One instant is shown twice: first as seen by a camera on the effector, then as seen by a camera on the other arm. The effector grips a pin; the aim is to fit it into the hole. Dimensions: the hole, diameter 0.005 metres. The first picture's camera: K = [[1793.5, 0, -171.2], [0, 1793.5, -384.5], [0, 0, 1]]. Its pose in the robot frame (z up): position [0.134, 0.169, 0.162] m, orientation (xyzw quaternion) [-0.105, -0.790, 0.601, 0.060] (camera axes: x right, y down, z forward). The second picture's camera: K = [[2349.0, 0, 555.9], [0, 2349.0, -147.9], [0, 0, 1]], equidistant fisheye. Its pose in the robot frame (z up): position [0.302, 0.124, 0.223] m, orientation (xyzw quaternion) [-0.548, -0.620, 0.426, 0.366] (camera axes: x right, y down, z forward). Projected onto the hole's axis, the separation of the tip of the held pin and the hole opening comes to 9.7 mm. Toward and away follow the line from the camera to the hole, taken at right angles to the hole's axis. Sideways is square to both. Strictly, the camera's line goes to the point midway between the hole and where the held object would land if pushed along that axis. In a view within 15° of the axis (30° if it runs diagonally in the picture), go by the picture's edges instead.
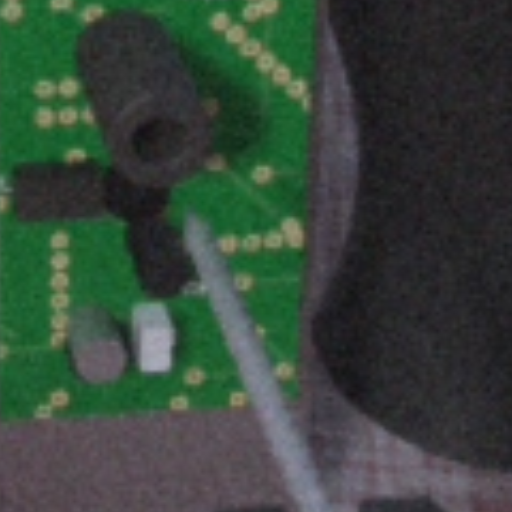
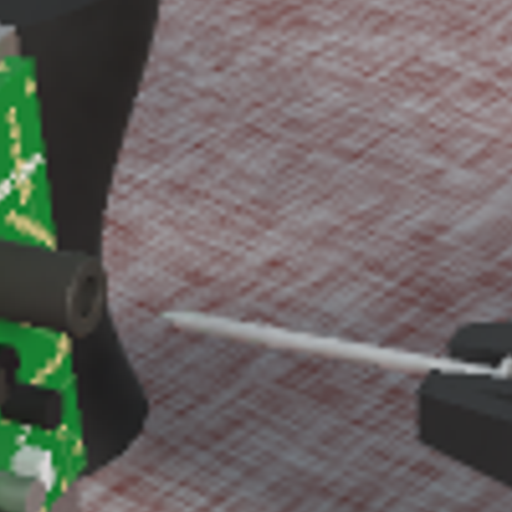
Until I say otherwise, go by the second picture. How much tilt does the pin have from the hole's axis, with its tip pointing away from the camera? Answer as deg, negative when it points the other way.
0

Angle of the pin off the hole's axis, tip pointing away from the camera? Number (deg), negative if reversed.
0
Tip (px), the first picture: [187, 209]
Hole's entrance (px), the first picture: [160, 142]
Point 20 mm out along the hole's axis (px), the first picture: [219, 277]
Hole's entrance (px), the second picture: [89, 297]
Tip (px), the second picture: [160, 315]
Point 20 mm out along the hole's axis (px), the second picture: [237, 326]
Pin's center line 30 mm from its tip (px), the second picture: [390, 359]
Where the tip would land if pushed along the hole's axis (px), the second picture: [90, 301]
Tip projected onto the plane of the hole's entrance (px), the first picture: [161, 147]

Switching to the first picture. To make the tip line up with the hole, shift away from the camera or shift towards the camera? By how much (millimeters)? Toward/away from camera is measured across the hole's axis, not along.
Towards, 0.5 mm
